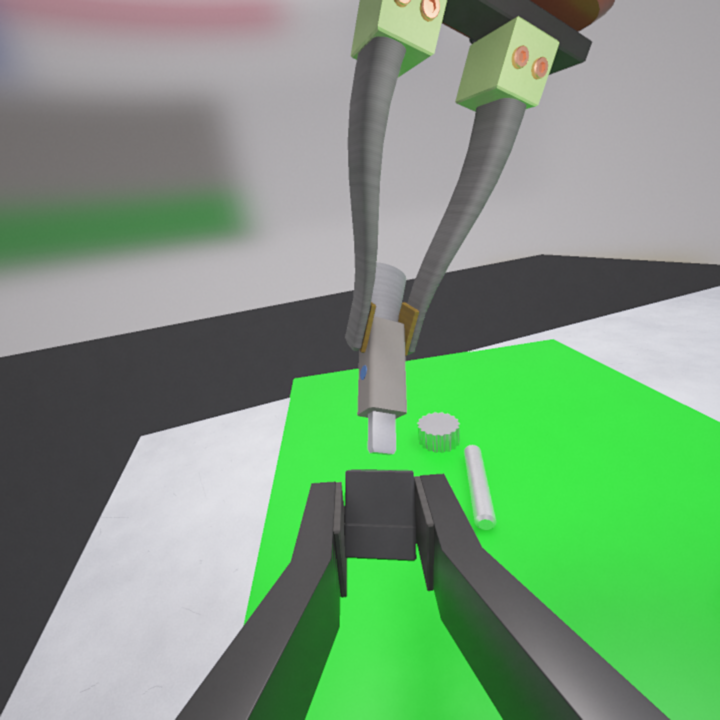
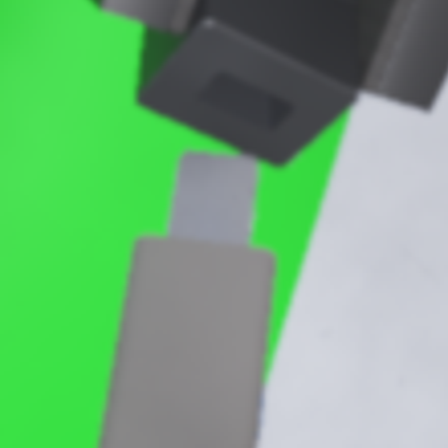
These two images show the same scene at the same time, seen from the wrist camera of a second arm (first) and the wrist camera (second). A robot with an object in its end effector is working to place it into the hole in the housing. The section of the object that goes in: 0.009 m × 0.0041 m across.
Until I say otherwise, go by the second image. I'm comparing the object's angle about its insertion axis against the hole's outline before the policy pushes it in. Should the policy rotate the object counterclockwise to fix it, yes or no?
No.
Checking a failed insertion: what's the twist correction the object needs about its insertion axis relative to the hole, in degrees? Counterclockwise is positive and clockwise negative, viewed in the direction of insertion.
-30.9°
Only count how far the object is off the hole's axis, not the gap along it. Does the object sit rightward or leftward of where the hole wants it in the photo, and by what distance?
Leftward, 3 mm
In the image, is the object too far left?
Yes
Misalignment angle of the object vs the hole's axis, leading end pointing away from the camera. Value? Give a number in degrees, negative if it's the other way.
-7.9
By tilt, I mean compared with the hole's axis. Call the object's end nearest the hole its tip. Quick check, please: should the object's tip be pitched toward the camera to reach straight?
No
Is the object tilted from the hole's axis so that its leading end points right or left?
Right
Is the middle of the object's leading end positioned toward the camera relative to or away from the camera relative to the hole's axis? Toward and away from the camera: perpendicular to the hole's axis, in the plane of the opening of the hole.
Away
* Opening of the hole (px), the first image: (380, 469)
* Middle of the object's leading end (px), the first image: (381, 453)
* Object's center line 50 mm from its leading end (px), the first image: (381, 327)
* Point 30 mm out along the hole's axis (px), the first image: (380, 379)
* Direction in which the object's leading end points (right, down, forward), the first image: [-0.03, 0.90, -0.43]
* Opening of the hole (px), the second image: (246, 102)
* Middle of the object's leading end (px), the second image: (219, 161)
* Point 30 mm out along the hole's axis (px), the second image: (238, 331)
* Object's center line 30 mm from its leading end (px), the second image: (184, 414)
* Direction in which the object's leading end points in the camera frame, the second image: [0.14, -0.86, 0.50]
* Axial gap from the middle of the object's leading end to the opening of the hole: 5 mm
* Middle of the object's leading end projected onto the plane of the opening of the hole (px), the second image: (221, 127)
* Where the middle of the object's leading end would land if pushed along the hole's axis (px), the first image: (381, 469)
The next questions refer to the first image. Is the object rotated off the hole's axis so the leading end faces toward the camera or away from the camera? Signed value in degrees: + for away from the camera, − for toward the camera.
-9.1
